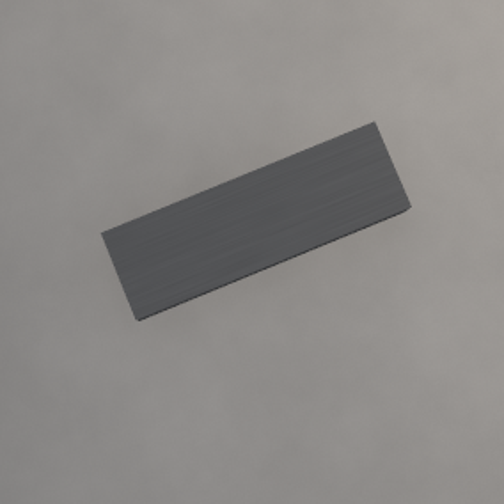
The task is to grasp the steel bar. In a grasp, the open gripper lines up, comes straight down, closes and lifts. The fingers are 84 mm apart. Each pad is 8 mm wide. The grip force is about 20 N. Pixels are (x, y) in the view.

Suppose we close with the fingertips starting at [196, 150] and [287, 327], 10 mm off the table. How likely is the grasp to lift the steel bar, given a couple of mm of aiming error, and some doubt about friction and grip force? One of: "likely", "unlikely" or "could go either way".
likely
